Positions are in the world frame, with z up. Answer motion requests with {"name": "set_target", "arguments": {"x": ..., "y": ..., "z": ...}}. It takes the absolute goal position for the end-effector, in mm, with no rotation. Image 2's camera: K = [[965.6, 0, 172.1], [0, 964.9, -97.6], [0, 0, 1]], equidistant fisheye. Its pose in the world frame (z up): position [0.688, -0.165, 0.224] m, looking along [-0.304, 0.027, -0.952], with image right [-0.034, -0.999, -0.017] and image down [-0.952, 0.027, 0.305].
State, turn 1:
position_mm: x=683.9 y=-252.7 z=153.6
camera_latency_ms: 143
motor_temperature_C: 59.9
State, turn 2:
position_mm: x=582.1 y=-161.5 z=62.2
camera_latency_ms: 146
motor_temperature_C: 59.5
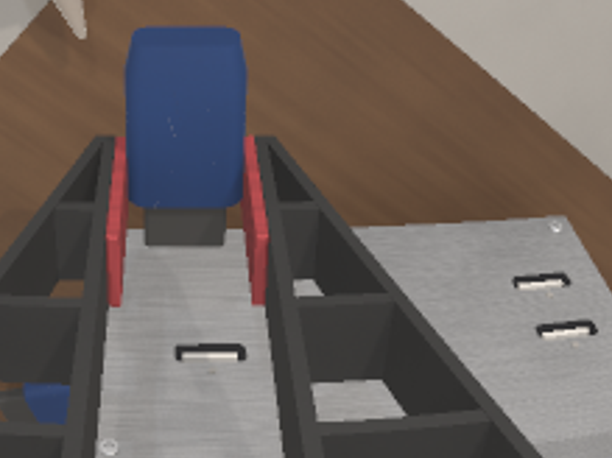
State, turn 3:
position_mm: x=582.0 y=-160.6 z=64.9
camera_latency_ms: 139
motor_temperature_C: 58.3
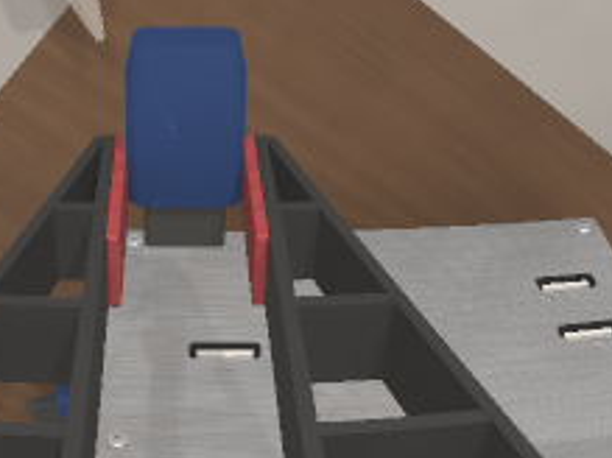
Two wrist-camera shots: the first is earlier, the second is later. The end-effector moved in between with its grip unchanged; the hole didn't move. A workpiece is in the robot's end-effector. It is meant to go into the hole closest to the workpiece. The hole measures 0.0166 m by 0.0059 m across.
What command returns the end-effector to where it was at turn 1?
{"name": "set_target", "arguments": {"x": 683.9, "y": -252.7, "z": 153.6}}
